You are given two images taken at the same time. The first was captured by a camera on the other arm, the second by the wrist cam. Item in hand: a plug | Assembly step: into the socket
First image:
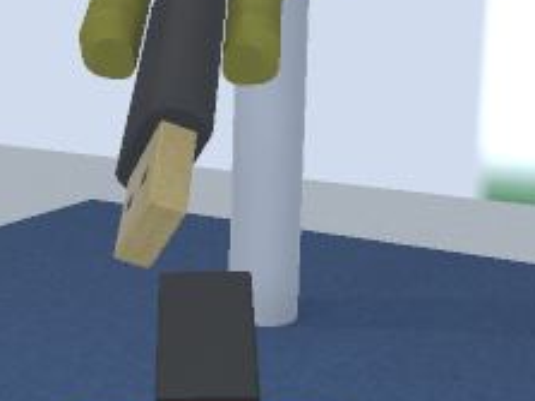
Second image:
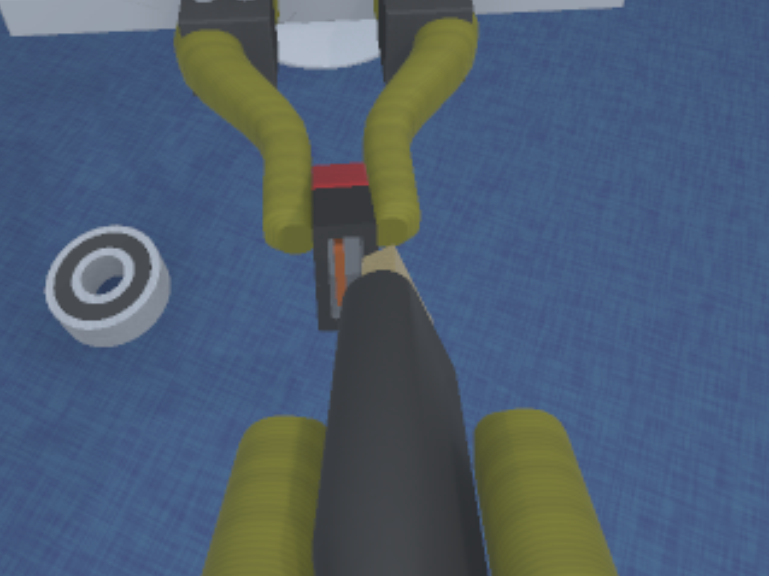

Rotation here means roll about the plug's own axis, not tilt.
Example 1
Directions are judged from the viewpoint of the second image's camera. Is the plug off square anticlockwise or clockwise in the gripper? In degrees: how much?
Anticlockwise, 23 deg

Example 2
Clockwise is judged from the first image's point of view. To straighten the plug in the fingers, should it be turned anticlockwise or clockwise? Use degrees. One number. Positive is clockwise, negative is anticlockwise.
-23

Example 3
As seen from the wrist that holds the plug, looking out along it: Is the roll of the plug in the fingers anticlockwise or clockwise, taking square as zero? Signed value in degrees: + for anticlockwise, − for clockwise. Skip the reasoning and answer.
23
